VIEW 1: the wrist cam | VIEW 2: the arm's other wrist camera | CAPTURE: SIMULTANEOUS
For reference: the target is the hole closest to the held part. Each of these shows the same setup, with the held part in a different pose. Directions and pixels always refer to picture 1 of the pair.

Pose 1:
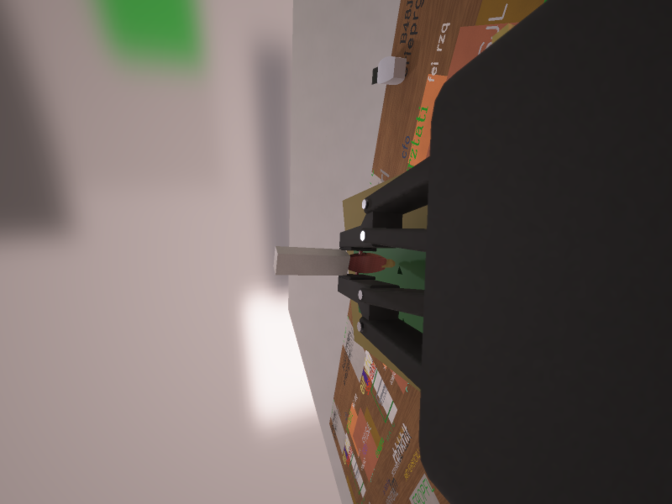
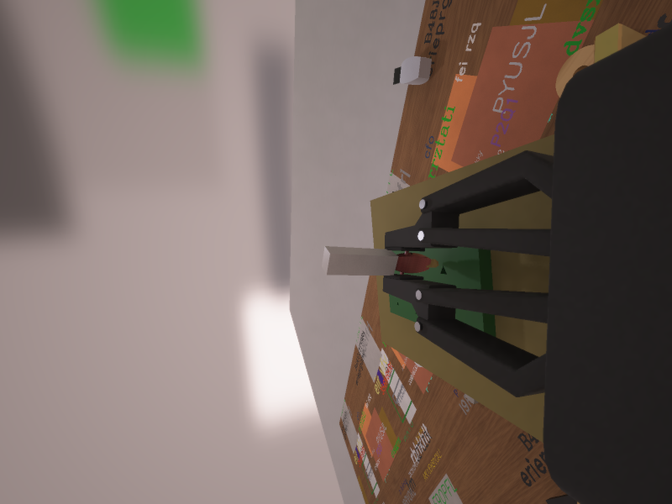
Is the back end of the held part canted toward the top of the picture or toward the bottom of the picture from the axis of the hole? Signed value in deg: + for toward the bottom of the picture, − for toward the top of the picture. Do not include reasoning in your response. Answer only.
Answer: -7.5
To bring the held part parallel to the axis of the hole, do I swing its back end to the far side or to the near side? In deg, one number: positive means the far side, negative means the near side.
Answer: 1.3
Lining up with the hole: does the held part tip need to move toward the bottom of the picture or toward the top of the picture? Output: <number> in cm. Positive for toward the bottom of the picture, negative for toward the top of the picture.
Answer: 0.50
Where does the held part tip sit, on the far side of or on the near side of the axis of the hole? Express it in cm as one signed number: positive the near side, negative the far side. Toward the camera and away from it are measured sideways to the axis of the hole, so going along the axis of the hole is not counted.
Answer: -0.20

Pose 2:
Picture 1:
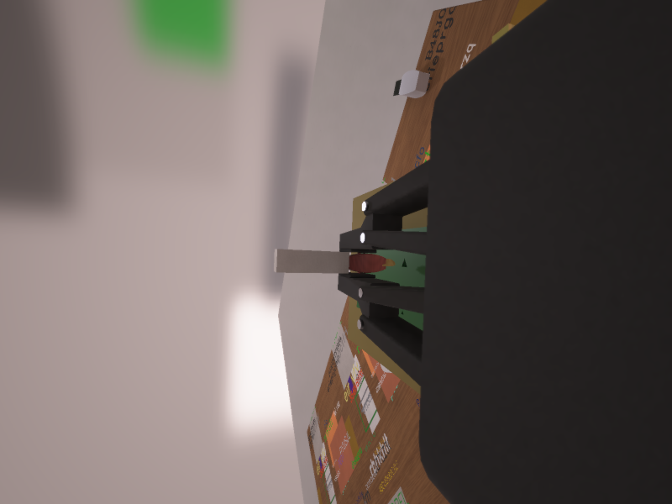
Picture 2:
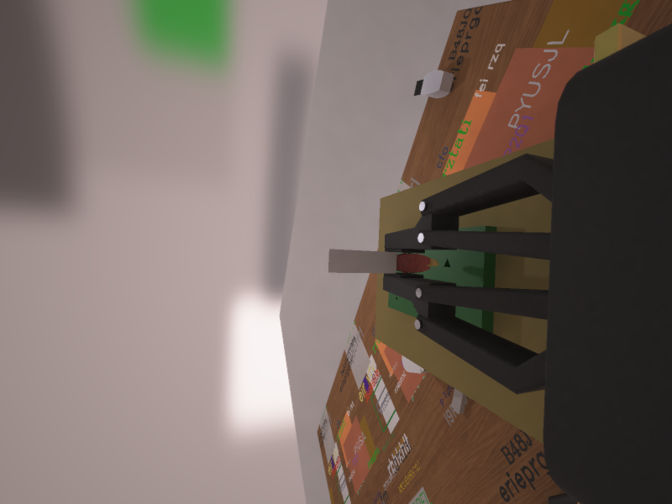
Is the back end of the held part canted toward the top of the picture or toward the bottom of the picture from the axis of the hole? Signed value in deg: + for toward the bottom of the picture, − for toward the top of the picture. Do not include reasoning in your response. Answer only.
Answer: 0.0
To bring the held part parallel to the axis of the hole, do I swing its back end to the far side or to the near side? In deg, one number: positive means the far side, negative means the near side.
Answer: 0.0
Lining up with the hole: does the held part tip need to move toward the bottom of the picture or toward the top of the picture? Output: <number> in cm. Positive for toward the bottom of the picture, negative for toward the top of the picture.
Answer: 0.00
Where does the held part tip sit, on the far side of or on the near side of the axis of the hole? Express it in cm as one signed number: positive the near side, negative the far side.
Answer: 0.00

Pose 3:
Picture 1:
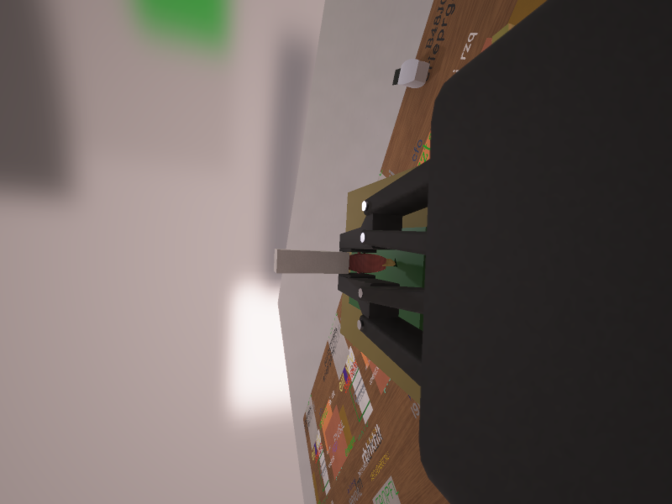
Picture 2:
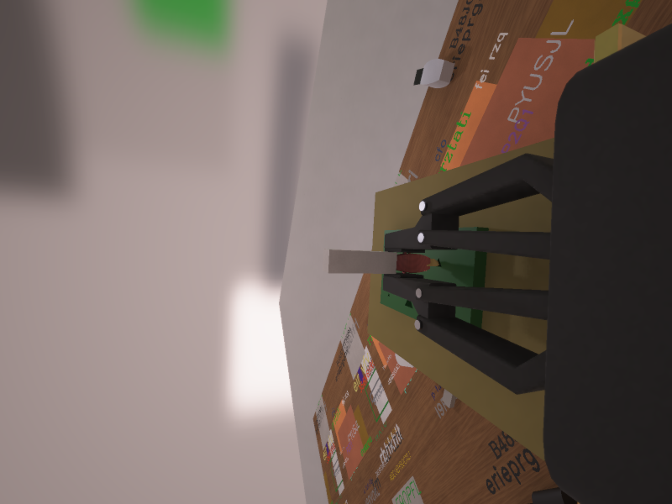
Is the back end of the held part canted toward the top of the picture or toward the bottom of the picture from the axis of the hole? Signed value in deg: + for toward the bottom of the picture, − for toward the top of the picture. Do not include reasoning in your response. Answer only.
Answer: 0.1
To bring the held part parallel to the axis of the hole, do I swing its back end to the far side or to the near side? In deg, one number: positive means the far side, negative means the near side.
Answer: 0.1
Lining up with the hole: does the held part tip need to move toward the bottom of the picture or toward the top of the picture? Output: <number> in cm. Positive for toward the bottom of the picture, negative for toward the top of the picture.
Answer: 0.00
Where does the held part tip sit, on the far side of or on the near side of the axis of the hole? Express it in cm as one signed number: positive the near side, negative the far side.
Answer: -0.02
